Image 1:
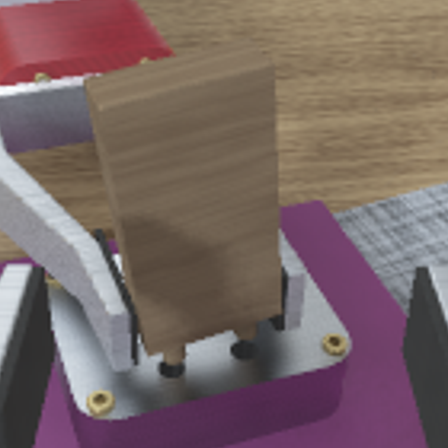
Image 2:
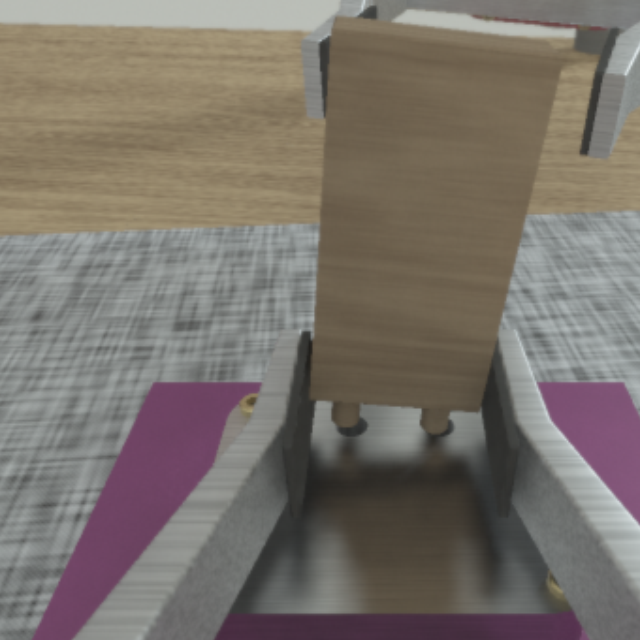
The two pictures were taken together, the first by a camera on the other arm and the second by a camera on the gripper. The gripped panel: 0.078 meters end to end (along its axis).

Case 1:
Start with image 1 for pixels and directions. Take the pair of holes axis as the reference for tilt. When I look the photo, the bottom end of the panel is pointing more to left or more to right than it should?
right
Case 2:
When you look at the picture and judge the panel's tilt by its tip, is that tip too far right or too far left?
The tip is too far right.
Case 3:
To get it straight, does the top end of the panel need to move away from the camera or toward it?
Away
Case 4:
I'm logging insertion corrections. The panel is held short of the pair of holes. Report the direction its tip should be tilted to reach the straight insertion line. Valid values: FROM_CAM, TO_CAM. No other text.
TO_CAM
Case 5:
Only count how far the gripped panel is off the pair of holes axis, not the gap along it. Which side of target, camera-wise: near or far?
Far.
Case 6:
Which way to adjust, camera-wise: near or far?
Near.
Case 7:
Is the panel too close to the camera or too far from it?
Too far
